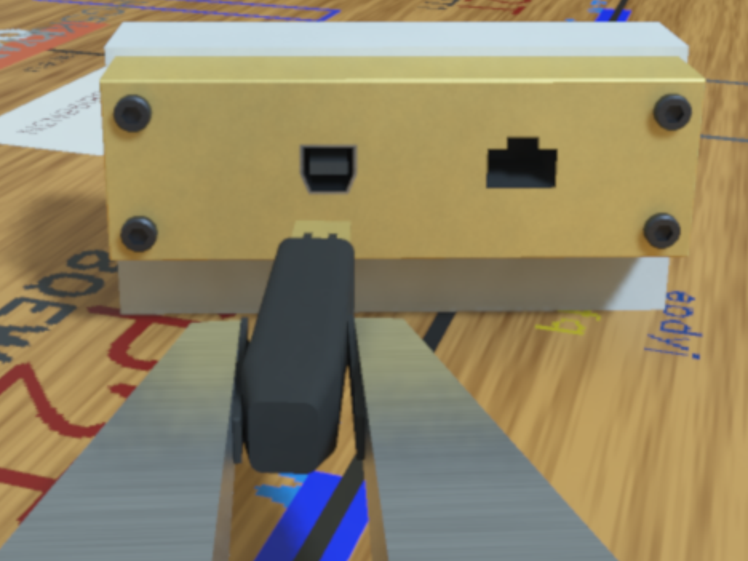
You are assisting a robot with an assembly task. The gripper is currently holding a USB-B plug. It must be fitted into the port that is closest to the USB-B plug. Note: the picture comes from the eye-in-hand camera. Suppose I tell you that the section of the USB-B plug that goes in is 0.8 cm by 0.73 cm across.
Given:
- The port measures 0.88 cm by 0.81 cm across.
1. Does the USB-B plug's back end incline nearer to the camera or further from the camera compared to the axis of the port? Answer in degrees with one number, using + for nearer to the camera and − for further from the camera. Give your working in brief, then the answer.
If it were straight, the USB-B plug would be seen about 23° from end-on
It's seen about 23° from end-on
Its back end leans 23 - 23 = 0°
Final answer: 0
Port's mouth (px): (328,169)
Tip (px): (323,243)
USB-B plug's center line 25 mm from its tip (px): (307,320)
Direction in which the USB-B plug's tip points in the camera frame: [0.05, -0.29, 0.95]
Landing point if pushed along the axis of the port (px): (323,171)
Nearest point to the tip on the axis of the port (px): (329,241)
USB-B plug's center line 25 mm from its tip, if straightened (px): (323,321)
